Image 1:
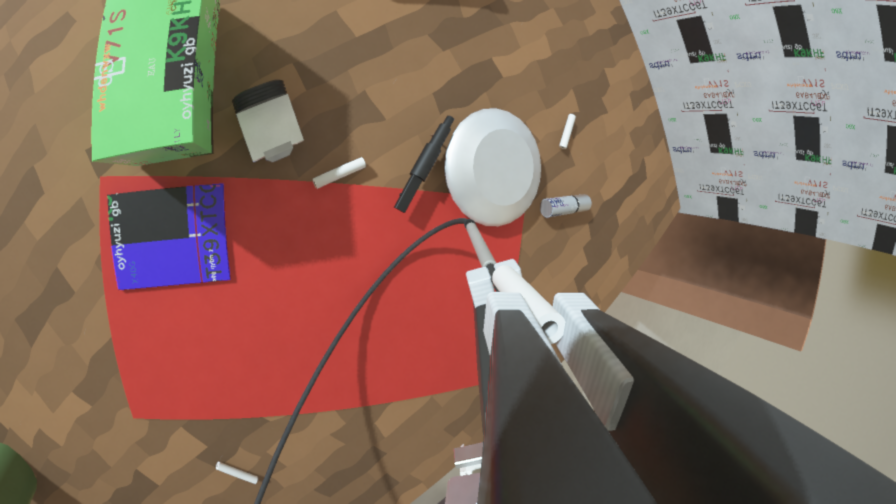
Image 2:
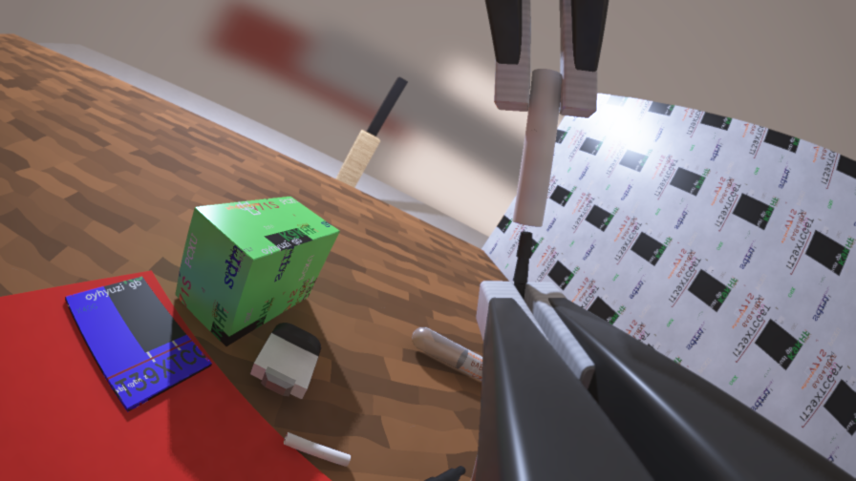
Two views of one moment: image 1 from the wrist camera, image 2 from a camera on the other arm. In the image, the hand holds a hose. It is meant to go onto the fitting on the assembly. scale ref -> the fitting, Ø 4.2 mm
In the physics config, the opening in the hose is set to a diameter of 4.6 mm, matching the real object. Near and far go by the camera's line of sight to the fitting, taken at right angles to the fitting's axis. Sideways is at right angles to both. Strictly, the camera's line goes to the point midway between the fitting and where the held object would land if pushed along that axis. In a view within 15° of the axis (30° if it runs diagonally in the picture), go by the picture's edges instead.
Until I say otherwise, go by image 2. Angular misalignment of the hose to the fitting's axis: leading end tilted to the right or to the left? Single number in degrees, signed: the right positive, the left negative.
-4

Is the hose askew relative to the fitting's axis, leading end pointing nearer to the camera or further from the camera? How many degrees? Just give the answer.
3° nearer

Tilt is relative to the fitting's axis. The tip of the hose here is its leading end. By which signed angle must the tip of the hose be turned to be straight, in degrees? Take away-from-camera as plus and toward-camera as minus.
+3°

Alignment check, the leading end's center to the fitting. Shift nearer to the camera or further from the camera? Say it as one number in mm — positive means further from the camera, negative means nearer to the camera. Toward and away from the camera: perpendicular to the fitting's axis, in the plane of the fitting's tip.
-6.4

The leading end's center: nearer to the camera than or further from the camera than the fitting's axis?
Further

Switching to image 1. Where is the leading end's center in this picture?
(504, 276)

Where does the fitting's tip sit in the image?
(501, 292)

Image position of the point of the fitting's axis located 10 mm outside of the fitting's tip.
(507, 303)

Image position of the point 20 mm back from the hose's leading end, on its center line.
(520, 295)

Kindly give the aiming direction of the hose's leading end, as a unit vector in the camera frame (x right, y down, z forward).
[-0.11, -0.23, 0.97]

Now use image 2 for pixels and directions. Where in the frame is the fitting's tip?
(526, 232)

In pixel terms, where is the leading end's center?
(527, 224)

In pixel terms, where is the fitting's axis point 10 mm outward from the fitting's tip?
(530, 195)

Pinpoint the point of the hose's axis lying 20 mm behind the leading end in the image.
(538, 154)

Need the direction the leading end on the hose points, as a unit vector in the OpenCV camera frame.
[-0.13, 0.97, 0.20]

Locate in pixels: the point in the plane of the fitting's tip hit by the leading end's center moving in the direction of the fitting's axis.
(526, 228)

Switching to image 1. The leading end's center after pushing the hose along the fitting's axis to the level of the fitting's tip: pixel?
(503, 275)
